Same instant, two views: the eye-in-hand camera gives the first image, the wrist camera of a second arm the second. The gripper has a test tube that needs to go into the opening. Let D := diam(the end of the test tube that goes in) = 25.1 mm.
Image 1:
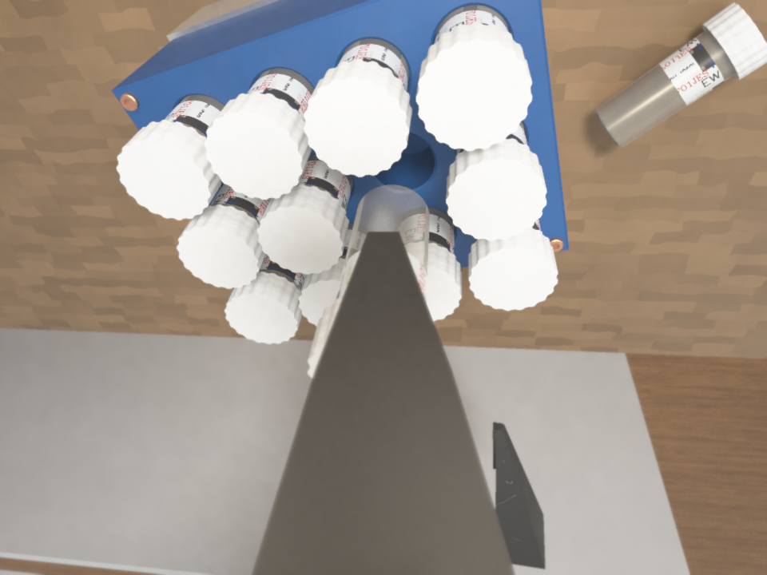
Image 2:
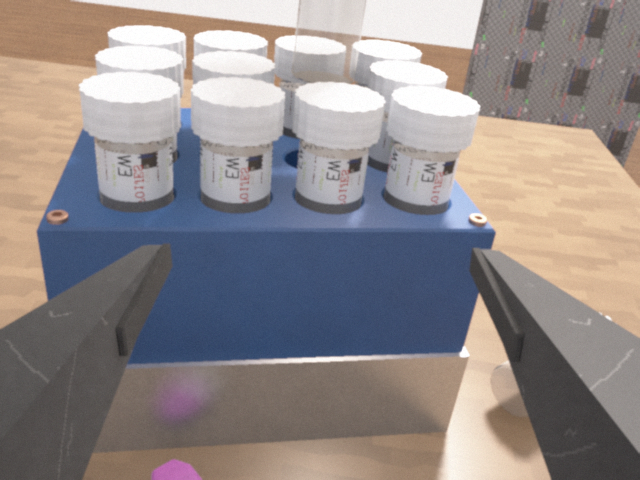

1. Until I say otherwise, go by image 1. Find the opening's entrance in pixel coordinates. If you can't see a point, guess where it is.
(401,164)
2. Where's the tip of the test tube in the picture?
(393,215)
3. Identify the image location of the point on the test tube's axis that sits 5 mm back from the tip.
(392,223)
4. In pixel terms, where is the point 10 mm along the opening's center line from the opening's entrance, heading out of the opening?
(399,177)
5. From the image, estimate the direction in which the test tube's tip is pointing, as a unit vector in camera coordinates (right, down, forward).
[0.09, -0.66, 0.75]
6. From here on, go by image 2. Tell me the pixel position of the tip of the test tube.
(322,78)
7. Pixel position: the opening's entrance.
(314,158)
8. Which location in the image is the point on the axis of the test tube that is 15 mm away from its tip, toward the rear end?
(327,39)
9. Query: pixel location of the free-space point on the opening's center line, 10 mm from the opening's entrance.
(316,136)
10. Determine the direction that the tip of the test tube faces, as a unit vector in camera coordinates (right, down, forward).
[-0.13, 0.87, 0.47]
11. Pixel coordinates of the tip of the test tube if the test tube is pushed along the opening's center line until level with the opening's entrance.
(314,158)
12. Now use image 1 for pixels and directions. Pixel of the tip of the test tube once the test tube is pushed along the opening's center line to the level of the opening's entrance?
(401,163)
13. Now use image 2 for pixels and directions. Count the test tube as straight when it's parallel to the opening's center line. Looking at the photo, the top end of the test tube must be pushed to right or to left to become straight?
left
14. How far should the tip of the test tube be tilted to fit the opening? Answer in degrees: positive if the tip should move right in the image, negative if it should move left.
+2°
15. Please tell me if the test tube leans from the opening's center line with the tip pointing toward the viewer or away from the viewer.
Toward
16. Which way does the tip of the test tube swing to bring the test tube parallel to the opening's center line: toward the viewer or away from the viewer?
Away
